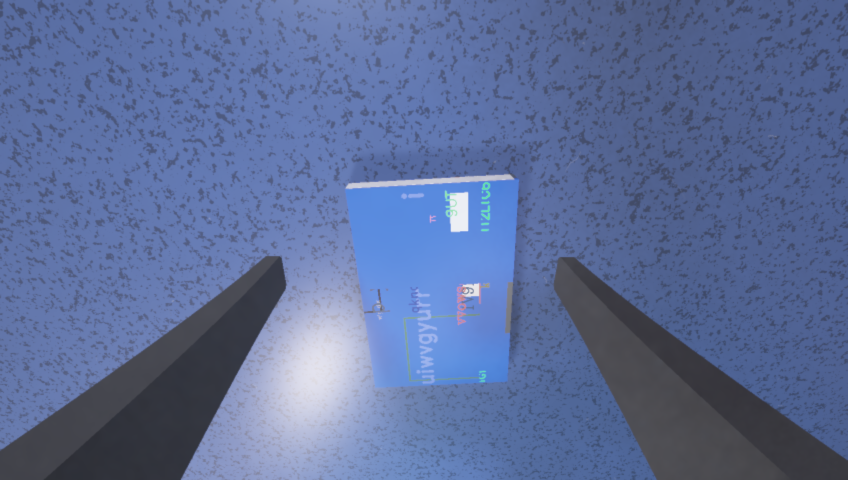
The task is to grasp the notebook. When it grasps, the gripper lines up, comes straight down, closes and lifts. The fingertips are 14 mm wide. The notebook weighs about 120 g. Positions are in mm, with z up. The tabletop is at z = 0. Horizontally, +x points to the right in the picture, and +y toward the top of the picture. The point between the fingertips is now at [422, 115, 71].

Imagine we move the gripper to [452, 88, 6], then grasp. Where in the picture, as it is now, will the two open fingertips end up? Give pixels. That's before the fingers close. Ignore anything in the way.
[382, 256] and [560, 256]

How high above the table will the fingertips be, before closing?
6 mm

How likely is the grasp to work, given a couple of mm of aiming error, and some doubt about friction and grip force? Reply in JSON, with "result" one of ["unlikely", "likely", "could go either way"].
{"result": "unlikely"}
